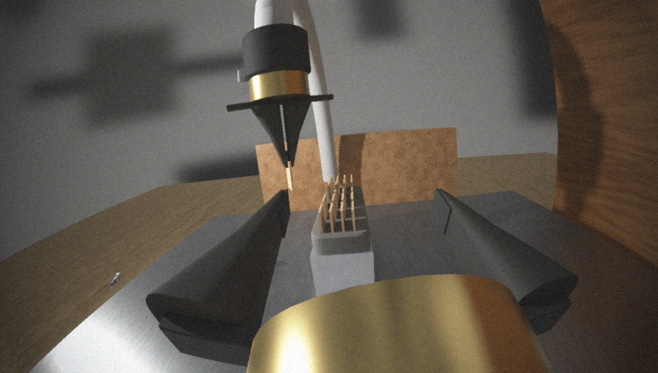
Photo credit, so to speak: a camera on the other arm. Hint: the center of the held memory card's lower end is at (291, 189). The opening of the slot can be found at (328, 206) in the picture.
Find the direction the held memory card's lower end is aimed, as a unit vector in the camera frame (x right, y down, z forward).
[0.09, 0.98, 0.20]

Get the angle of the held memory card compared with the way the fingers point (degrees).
2°

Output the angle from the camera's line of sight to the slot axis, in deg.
72°

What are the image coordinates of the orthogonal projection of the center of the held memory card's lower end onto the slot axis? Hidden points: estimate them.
(326, 186)

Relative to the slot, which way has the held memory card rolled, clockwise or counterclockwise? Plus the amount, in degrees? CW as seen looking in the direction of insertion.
counterclockwise, 23°

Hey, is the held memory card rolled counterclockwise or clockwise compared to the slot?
counterclockwise

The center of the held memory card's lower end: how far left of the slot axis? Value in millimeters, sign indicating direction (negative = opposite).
39.3

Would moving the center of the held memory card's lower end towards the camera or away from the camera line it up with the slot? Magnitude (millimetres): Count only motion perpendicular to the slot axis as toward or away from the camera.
Hard to tell from this view: somewhere between 18.0 mm towards and 2.0 mm towards. A closer look or another angle would help.
